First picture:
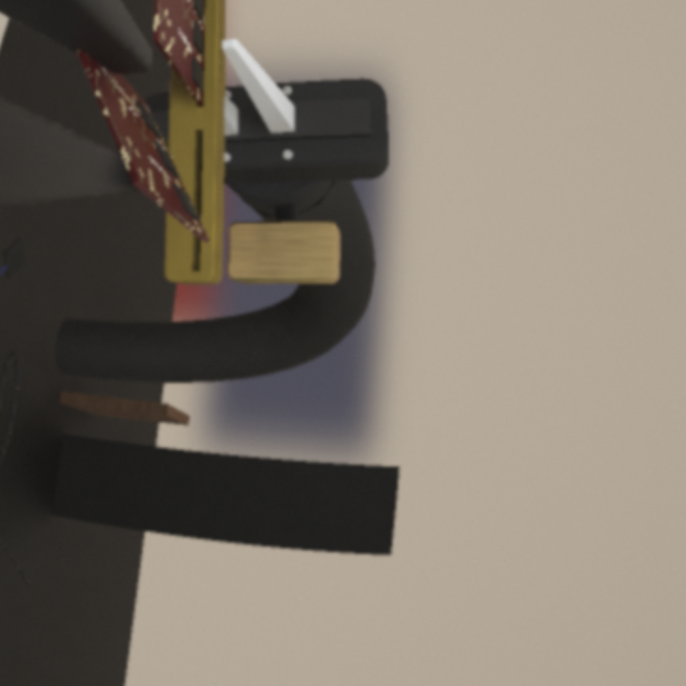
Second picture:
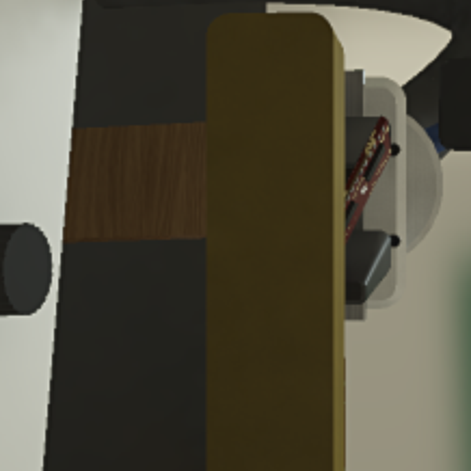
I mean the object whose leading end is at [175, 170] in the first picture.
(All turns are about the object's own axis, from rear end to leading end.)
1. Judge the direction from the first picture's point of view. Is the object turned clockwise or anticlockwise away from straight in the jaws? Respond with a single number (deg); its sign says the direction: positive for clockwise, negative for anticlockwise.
-26.5

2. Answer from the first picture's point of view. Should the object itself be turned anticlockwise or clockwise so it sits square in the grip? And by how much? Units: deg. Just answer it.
clockwise, 26.5 deg
